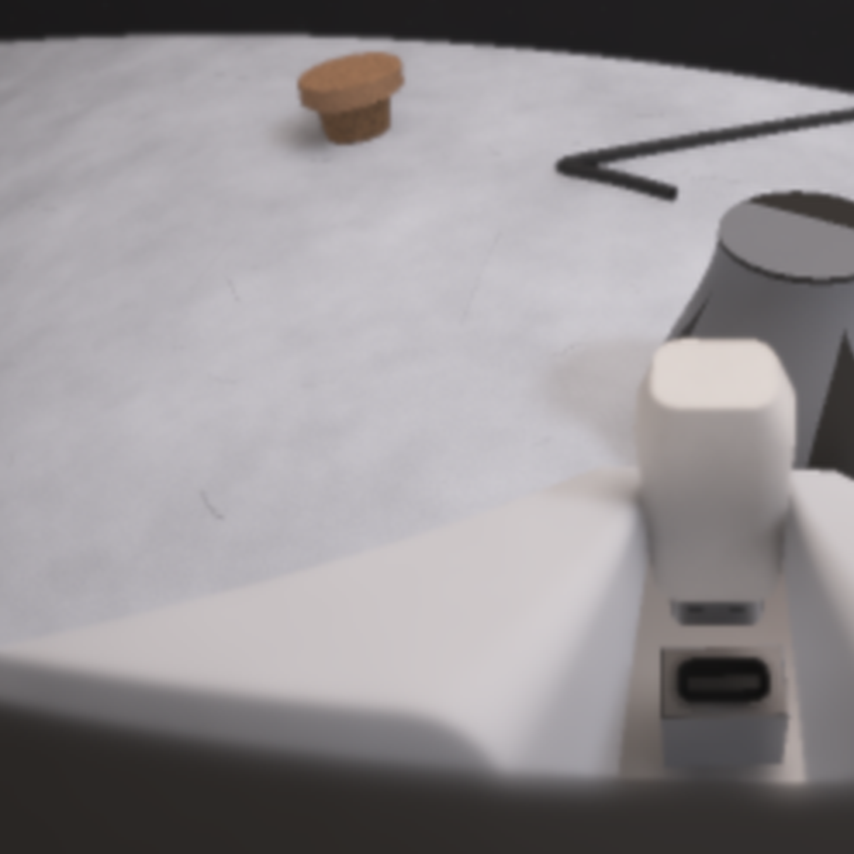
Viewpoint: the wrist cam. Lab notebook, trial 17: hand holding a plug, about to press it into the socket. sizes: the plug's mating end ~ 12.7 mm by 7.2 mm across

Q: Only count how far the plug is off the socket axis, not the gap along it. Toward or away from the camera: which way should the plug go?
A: Toward the camera
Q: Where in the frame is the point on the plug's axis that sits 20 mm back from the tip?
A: [716, 528]
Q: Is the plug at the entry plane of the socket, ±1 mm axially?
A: No
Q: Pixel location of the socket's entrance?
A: [723, 680]
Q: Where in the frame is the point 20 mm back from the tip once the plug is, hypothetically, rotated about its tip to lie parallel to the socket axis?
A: [719, 502]
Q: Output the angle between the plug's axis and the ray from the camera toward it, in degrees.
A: 27
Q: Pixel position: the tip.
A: [717, 603]
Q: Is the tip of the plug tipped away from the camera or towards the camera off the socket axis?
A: Away
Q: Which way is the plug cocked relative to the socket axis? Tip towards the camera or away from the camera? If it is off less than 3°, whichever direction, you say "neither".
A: Away
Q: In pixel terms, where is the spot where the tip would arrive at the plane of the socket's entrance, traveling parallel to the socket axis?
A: [716, 646]
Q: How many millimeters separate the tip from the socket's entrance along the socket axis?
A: 10.2 mm
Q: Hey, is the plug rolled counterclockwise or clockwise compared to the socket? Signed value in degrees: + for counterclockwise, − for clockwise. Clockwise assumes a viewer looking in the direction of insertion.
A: -3
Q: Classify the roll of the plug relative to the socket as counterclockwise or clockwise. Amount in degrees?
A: 3° clockwise
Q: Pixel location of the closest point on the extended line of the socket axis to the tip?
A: [725, 638]
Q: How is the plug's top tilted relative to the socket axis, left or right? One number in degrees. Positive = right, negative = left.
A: -1
